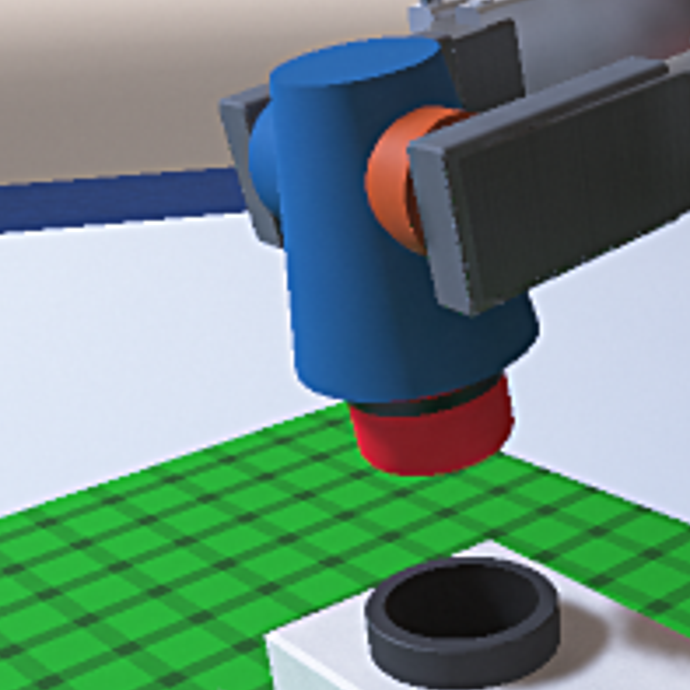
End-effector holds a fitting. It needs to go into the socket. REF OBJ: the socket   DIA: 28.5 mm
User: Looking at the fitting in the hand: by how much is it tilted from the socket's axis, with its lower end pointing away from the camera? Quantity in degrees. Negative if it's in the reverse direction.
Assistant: 4.8
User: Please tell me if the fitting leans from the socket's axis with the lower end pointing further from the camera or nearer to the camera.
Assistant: Further
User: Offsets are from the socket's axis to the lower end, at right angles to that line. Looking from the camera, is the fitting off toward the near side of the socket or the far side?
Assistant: Far side
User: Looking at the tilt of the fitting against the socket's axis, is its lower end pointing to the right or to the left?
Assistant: Right
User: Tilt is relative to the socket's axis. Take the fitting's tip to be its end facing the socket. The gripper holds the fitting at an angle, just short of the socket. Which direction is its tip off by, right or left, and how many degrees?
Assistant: Right, 6.8 degrees
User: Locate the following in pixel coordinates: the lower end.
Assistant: (438, 438)
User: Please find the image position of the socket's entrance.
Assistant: (461, 600)
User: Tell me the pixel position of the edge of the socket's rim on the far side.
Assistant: (458, 564)
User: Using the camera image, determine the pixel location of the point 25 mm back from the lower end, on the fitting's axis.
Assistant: (406, 296)
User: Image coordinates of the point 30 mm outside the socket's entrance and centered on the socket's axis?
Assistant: (448, 444)
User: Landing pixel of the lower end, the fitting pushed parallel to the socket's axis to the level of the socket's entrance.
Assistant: (451, 588)
